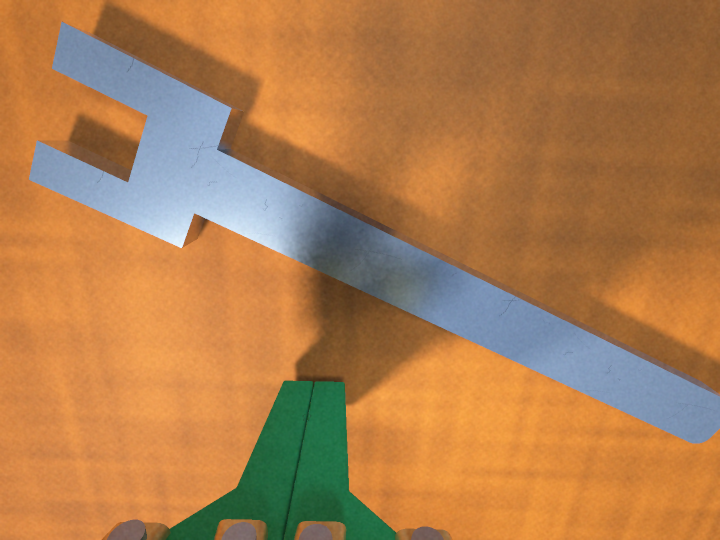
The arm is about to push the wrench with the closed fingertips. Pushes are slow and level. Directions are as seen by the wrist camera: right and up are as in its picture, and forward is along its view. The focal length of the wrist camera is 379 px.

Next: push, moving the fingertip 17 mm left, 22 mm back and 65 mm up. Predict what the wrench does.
It slides, and turns clockwise by about 20° (seen from above).
